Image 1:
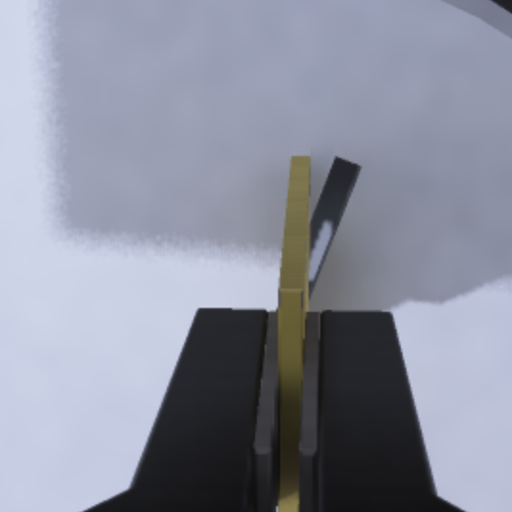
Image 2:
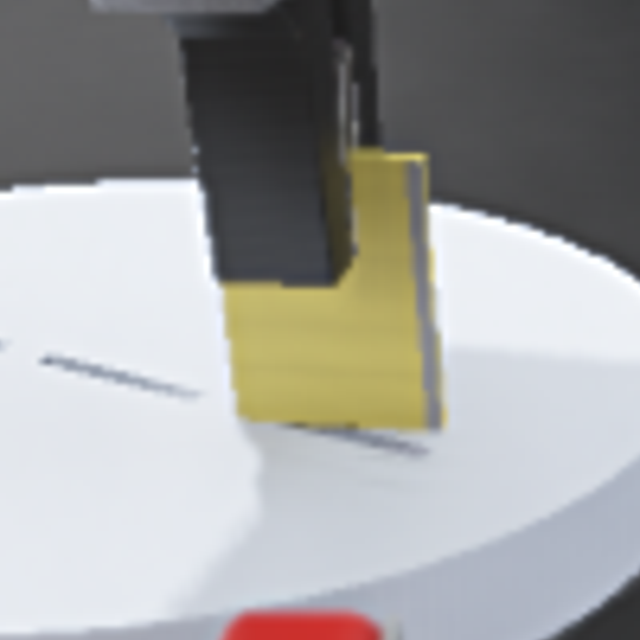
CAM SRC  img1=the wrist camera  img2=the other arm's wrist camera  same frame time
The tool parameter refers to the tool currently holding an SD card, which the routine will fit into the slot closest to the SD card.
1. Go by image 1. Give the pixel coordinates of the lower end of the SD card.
[300, 256]
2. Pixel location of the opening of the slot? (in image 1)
[310, 259]
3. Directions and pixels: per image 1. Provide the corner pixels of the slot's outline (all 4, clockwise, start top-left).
[335, 156], [362, 166], [287, 354], [262, 345]
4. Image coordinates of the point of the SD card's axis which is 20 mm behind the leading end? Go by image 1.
[294, 345]
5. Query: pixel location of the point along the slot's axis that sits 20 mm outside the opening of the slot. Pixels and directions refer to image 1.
[283, 341]
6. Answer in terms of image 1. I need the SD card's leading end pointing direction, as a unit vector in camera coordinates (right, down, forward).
[0.02, -0.39, 0.92]
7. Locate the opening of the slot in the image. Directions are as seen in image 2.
[333, 431]
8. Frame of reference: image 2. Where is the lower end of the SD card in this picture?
[340, 423]
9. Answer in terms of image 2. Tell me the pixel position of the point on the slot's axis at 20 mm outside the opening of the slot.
[327, 257]
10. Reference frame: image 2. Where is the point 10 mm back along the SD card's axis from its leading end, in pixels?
[332, 341]
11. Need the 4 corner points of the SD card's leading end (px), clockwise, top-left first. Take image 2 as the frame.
[242, 412], [447, 425], [442, 434], [235, 420]
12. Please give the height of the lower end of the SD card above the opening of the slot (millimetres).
0.6
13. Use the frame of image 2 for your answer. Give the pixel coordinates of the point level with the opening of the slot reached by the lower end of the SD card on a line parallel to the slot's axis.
[340, 427]
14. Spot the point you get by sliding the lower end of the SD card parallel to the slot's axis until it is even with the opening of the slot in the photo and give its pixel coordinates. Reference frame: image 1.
[300, 254]
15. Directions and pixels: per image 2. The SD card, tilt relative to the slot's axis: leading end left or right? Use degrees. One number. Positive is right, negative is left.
4
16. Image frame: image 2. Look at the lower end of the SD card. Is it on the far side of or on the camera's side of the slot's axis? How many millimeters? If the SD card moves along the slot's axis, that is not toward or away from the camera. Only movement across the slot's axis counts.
0.9 mm to the far side
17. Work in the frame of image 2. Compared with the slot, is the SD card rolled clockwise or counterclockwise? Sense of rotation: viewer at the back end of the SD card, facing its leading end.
Counterclockwise
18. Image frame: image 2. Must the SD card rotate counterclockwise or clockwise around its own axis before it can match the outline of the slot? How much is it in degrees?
19° clockwise
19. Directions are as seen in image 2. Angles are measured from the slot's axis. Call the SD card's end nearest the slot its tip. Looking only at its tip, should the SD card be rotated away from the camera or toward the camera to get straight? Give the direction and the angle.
Toward the camera, 6°
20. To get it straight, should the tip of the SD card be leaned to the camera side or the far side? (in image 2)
Lean it 6° to the camera side.
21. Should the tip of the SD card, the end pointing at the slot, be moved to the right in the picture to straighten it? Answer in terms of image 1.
Yes
